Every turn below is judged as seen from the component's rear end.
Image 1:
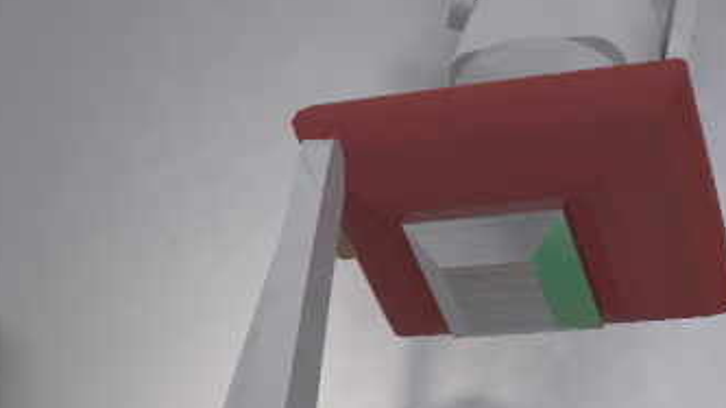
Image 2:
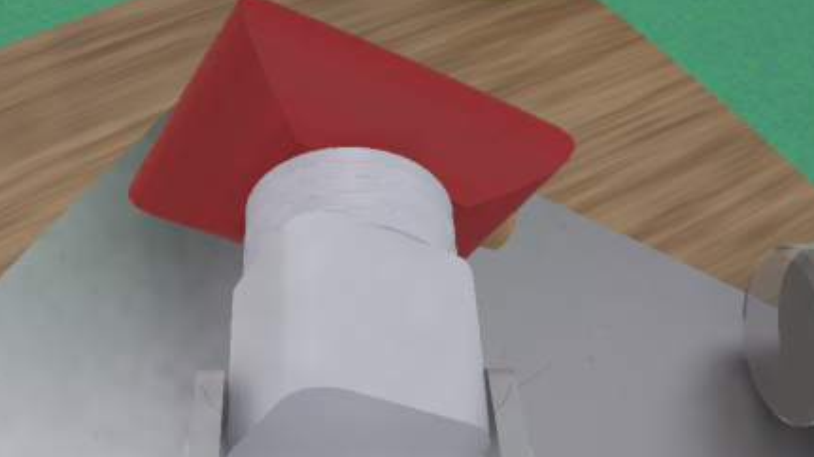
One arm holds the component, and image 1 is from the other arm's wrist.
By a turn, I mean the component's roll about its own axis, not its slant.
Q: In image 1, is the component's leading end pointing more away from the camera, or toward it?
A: Toward

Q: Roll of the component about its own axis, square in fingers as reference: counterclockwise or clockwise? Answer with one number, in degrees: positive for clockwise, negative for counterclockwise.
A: 27.9

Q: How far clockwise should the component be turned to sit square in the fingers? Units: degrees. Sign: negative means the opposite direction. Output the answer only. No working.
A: -27.9
